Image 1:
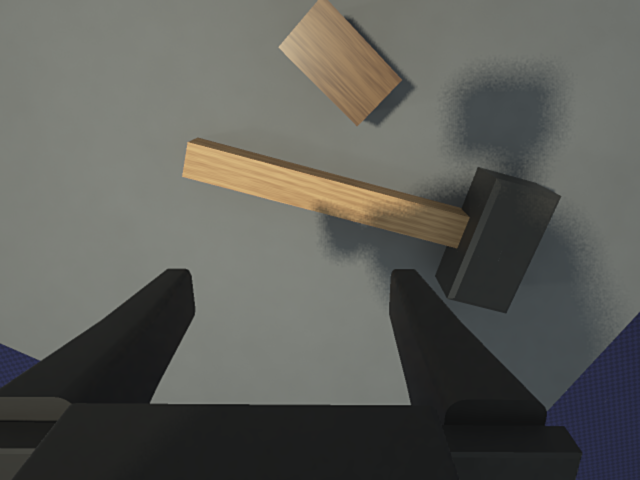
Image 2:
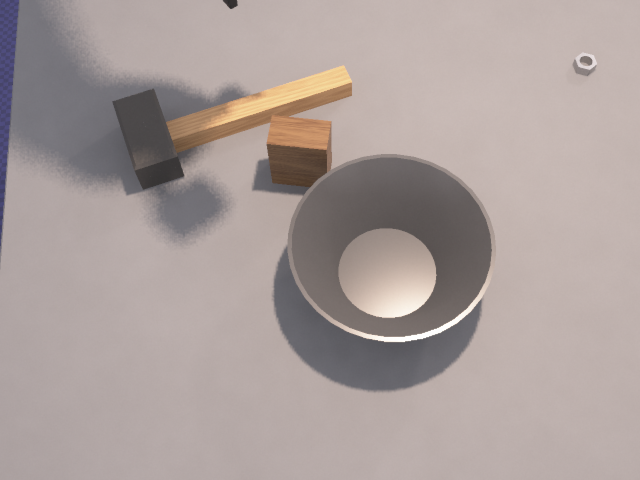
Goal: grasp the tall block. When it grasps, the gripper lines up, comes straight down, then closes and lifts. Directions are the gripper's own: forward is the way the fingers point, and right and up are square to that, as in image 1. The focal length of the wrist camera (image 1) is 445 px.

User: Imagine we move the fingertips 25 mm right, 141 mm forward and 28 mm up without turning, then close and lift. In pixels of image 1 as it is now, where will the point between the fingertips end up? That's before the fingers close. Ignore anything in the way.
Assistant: (354, 131)

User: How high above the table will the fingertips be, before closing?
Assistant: 42 mm

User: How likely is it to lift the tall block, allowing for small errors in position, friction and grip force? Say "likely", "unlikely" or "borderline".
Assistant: unlikely
